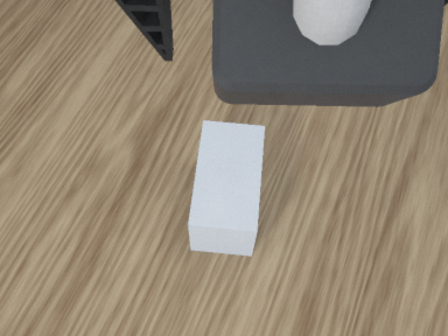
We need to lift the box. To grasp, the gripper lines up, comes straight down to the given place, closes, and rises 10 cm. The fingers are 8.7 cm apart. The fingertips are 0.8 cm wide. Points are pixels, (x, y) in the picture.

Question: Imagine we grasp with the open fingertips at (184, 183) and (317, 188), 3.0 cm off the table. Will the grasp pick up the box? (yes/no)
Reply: yes
